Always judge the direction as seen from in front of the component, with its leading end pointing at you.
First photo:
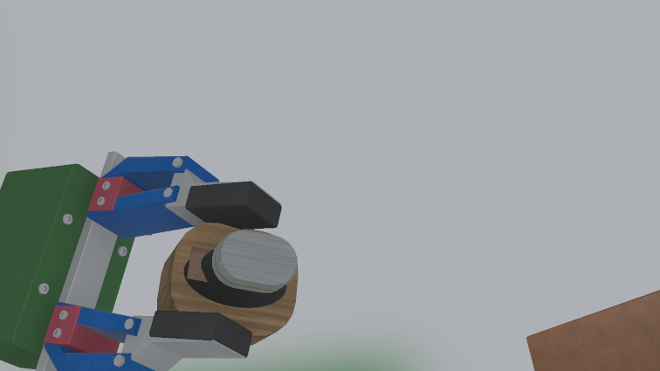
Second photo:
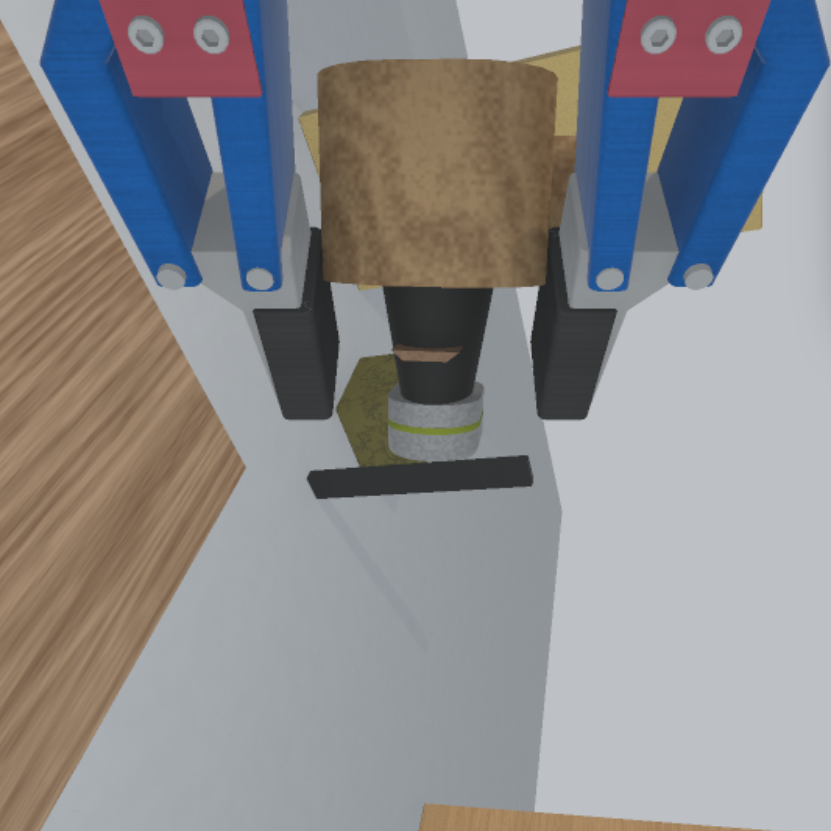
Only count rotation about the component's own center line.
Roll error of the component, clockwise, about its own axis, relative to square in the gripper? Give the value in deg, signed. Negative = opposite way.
-7
